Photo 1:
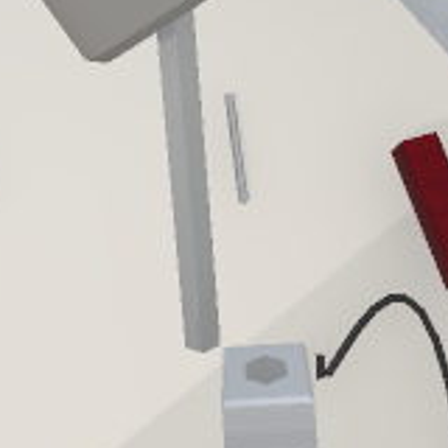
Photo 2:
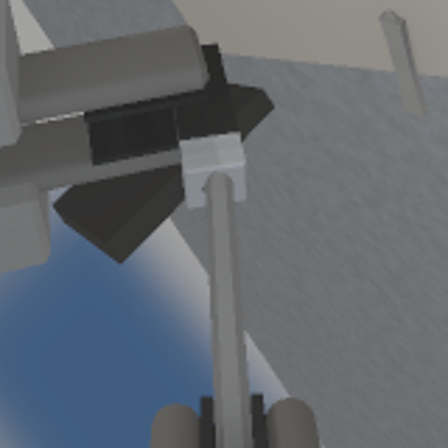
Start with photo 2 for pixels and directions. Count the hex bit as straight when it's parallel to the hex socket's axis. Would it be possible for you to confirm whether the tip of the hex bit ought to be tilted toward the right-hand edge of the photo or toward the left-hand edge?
It ought to be tilted toward the left-hand edge.

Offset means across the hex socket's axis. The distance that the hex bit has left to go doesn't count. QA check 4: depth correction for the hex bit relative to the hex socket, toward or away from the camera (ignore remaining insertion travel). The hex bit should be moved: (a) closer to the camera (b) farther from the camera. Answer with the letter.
b
